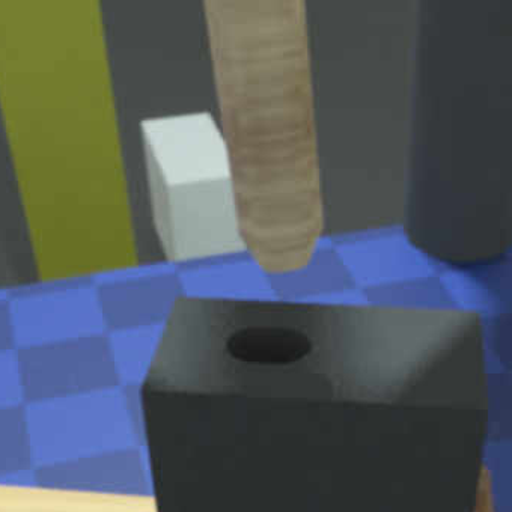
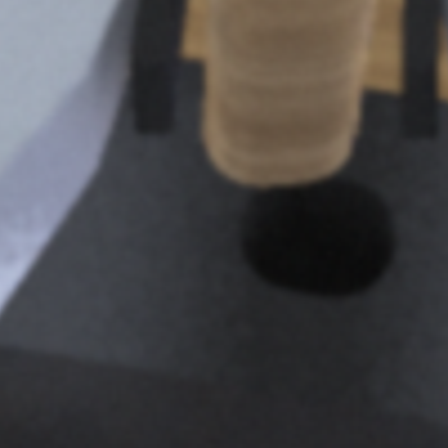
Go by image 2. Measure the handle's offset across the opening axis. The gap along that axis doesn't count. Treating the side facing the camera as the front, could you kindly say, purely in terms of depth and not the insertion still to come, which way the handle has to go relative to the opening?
Toward the front
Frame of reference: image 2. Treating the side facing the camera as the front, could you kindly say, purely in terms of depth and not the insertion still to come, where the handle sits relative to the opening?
Behind it
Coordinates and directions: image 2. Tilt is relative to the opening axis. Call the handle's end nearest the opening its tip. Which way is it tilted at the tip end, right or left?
left
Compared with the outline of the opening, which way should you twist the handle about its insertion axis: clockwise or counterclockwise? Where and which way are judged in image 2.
Twist it clockwise.
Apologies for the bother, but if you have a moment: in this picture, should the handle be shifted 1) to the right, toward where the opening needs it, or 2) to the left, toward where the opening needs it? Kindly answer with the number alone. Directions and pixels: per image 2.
1
